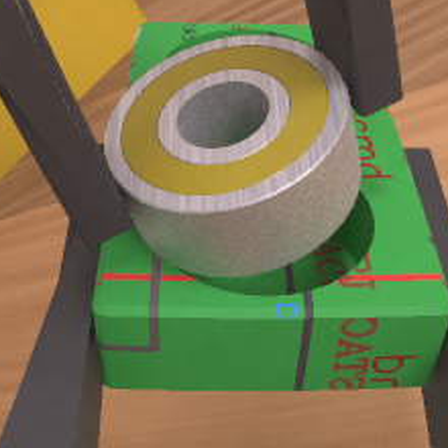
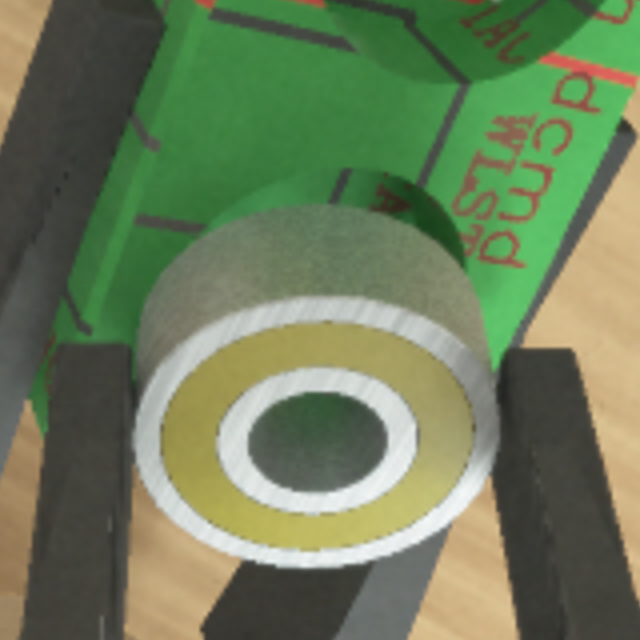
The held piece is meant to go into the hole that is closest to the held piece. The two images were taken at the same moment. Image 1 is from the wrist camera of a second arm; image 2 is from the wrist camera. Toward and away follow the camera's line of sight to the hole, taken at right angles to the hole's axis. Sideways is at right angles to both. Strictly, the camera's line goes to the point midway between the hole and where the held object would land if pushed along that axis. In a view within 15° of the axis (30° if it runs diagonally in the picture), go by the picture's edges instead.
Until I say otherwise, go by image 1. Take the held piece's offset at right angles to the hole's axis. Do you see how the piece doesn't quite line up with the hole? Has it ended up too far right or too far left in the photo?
It's ended up too far left.
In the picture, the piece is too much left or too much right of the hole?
Too much left
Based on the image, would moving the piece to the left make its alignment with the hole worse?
Yes
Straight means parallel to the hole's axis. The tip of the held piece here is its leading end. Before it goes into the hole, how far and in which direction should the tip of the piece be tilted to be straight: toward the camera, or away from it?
11° toward the camera
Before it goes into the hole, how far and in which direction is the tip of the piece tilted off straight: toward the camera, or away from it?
11° away from the camera
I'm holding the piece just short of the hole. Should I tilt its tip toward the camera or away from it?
Toward the camera.
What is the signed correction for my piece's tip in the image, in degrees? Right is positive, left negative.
-15°
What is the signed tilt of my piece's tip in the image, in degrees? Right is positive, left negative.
15°
